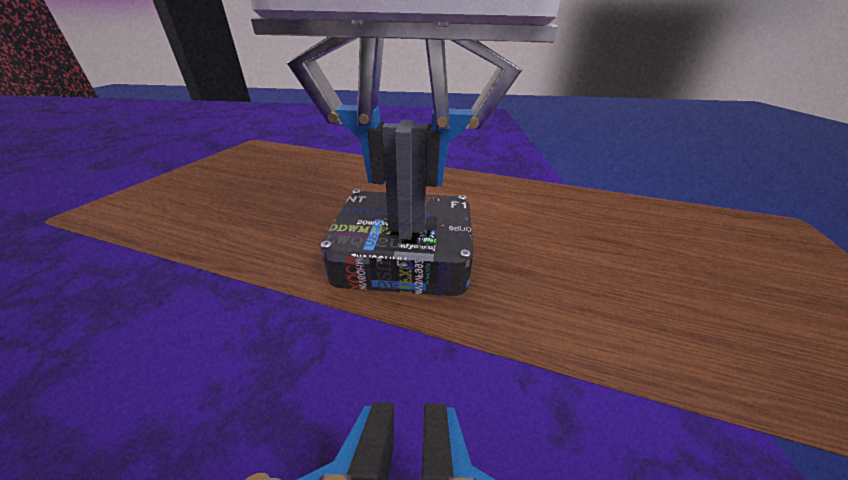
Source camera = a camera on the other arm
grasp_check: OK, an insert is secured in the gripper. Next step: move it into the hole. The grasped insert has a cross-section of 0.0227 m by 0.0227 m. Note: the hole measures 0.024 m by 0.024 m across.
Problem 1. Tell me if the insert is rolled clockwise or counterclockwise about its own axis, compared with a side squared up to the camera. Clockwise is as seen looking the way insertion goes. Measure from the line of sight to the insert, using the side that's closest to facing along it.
Clockwise
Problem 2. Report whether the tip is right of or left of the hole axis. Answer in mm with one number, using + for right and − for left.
-2
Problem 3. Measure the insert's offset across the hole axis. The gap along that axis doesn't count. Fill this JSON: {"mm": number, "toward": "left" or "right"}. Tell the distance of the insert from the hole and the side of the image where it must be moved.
{"mm": 2, "toward": "right"}
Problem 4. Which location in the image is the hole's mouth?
(410, 231)
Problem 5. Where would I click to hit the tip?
(406, 228)
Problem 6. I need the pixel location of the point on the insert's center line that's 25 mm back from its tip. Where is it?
(406, 193)
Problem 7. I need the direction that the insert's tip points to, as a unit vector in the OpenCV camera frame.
[-0.02, 0.81, 0.58]
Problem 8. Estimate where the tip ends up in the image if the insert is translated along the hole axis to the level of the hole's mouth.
(407, 231)
